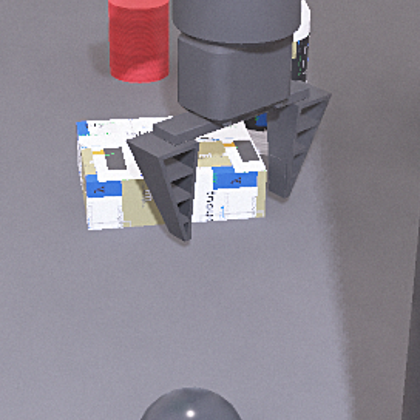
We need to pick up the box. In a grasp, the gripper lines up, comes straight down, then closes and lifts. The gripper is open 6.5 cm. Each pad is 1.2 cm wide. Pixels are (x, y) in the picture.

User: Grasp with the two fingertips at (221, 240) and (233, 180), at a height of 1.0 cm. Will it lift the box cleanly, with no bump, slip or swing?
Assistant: No.
